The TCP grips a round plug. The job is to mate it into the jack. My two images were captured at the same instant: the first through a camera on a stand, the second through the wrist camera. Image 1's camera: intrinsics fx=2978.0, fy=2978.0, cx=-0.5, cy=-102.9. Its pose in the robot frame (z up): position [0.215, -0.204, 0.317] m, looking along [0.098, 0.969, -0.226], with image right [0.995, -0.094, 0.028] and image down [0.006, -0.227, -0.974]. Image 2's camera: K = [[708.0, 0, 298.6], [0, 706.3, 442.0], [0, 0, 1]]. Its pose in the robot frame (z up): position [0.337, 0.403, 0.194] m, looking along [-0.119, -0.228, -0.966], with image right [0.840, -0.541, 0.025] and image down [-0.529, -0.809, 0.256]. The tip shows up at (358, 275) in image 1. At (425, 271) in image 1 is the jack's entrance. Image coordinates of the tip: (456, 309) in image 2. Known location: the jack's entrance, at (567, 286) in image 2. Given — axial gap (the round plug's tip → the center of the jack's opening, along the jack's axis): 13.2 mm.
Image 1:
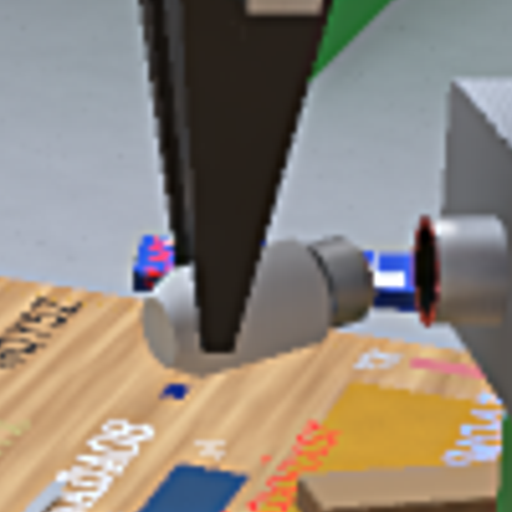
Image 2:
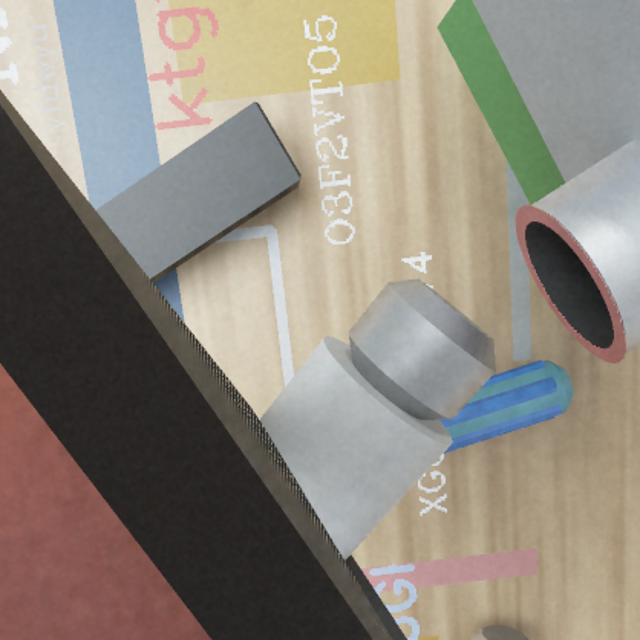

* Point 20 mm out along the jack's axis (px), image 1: (332, 271)
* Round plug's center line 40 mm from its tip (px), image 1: (194, 321)
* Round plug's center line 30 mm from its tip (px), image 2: (318, 471)
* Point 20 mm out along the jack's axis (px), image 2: (434, 369)
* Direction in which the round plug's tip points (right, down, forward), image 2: [0.60, -0.74, -0.31]
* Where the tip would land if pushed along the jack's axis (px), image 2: (543, 254)
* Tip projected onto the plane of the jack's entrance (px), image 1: (419, 275)
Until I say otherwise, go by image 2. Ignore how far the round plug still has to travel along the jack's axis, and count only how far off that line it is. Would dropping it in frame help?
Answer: Yes
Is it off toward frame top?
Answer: Yes
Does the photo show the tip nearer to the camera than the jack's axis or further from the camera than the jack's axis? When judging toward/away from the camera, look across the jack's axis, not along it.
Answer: Further
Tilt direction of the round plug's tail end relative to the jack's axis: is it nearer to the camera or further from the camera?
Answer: Further
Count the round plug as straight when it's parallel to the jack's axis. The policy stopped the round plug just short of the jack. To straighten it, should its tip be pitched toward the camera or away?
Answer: Its tip should be pitched away from the camera.
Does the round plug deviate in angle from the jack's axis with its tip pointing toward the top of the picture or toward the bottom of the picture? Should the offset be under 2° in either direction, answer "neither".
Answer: Up
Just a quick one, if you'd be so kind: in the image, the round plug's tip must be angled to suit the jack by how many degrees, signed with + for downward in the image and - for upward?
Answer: +17.6°
